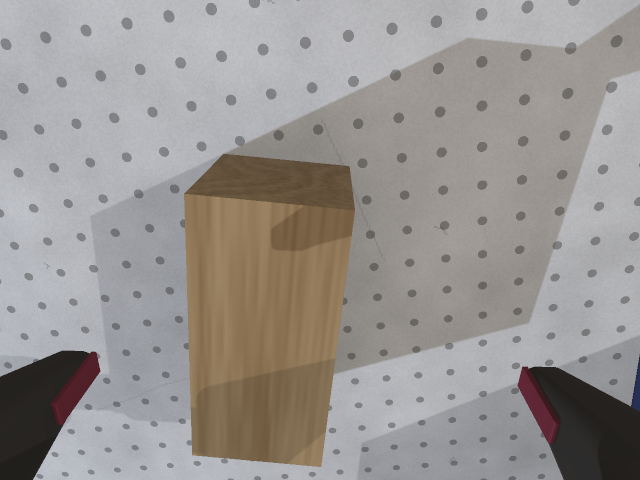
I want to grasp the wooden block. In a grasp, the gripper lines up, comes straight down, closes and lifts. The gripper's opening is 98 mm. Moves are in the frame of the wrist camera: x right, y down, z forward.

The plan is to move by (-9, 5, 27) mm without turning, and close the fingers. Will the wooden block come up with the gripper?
No
